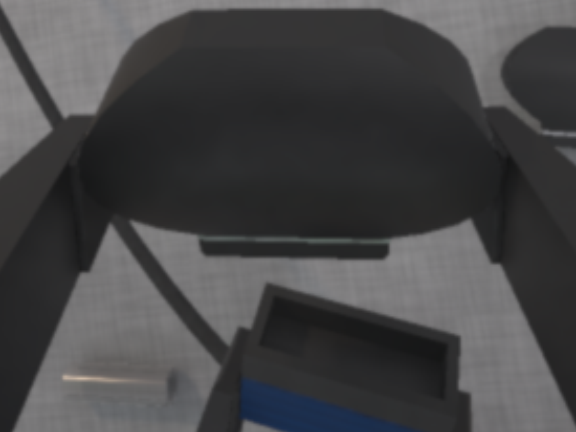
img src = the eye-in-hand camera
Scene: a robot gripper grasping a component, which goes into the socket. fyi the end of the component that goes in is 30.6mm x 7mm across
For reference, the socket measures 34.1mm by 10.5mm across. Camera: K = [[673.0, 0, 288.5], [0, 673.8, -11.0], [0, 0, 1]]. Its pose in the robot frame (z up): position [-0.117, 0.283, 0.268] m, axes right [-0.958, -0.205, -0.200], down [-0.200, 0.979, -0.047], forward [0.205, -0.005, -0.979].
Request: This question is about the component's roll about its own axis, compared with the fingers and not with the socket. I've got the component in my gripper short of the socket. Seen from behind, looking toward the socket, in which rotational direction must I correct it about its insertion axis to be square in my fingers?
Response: Counter-clockwise
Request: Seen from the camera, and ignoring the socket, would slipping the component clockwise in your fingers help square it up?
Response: No
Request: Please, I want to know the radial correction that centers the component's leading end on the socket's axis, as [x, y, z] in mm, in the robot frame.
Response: [-12.9, -0.8, -1.2]
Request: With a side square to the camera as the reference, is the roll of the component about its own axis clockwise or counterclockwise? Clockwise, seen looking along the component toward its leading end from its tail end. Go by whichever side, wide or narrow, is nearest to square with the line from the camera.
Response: Clockwise
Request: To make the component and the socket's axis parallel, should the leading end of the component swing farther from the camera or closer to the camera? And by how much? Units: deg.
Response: Farther, 2°
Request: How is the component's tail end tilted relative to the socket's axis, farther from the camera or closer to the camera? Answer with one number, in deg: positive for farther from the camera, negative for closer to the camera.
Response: 2
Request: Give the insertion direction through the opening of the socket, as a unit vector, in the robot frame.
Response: [0.00, 0.83, -0.55]
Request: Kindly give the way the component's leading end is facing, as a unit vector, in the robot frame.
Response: [-0.11, 0.84, -0.53]
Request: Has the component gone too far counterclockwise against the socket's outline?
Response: Yes
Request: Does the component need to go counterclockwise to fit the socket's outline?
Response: No
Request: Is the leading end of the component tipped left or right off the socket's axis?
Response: Right
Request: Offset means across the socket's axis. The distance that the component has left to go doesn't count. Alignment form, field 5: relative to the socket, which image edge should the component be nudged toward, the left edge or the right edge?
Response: Right edge
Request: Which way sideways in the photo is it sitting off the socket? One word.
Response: left
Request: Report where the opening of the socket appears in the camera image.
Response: (354, 344)
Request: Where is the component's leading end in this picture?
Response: (295, 241)
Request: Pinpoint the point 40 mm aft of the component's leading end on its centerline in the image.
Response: (285, 43)
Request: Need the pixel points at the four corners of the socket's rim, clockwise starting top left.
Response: (273, 295), (448, 343), (444, 400), (258, 345)
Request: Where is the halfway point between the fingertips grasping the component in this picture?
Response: (288, 155)
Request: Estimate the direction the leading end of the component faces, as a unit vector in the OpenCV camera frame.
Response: [0.04, 0.87, 0.49]
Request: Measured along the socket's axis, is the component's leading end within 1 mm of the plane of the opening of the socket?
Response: No
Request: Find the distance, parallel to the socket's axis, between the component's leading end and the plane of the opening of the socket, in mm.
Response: 26.2 mm
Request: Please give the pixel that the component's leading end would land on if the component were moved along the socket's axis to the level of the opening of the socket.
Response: (286, 330)
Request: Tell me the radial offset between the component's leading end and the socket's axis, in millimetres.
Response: 12.9 mm
